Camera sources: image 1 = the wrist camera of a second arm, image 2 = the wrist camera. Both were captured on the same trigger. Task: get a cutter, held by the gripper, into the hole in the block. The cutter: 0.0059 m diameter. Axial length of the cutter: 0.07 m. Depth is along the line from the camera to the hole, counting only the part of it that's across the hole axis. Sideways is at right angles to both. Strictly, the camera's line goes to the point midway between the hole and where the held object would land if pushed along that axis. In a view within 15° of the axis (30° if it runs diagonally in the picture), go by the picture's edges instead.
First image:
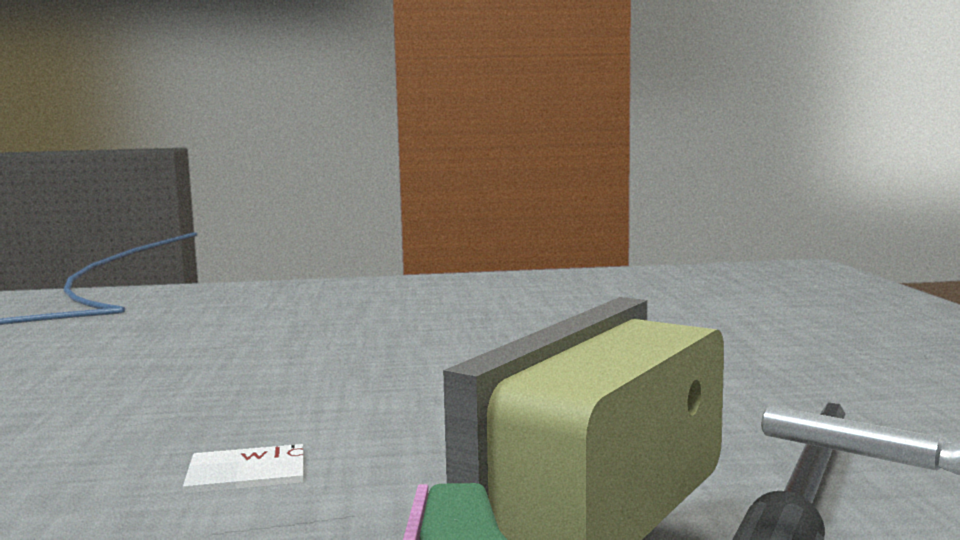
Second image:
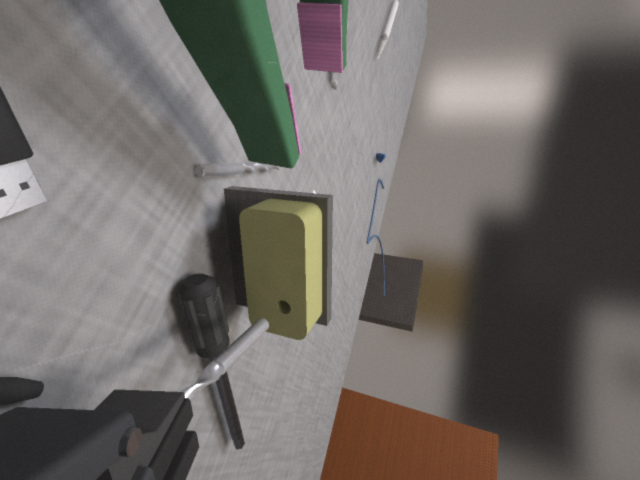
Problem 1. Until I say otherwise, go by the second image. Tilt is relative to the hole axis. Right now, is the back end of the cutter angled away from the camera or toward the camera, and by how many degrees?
Toward the camera, 3 degrees
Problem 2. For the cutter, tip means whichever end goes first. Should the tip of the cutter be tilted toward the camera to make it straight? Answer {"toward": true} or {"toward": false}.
{"toward": true}
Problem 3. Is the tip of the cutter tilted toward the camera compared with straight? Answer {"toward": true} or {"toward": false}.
{"toward": false}
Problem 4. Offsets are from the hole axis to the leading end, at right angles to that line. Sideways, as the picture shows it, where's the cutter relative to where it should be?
Too far left
